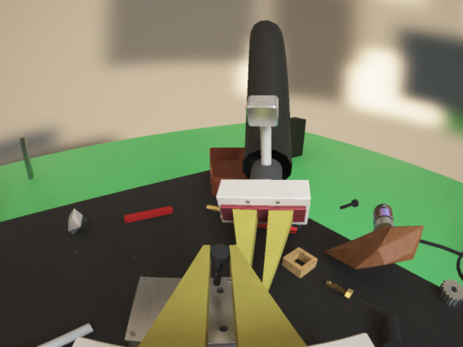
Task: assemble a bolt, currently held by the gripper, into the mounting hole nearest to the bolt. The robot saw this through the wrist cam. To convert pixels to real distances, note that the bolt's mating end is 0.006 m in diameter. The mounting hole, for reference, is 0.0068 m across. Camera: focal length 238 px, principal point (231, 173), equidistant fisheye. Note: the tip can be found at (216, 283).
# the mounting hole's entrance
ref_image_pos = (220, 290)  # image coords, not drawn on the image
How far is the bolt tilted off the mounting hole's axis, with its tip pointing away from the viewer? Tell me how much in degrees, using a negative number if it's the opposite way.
+9
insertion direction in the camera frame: [-0.03, 0.93, 0.38]
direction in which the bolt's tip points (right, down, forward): [-0.11, 0.85, 0.51]
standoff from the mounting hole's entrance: 10.4 mm
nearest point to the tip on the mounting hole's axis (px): (220, 282)
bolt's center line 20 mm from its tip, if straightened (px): (216, 266)
